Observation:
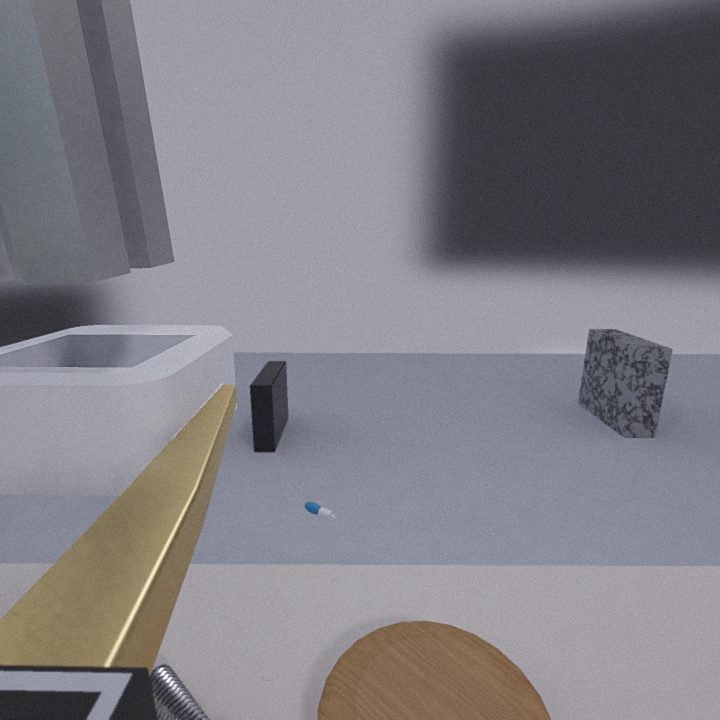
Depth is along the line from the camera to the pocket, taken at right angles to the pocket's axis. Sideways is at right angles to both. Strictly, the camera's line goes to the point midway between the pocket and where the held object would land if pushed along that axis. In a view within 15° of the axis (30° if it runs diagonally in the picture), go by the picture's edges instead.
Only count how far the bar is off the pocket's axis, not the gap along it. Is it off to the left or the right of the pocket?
left
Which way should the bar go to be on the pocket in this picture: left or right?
right
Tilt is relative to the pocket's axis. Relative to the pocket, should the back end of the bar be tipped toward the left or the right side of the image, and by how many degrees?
Toward the right side, 4 degrees
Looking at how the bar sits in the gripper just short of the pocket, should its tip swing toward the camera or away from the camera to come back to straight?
Its tip should swing 2° toward the camera.
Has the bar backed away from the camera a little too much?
No
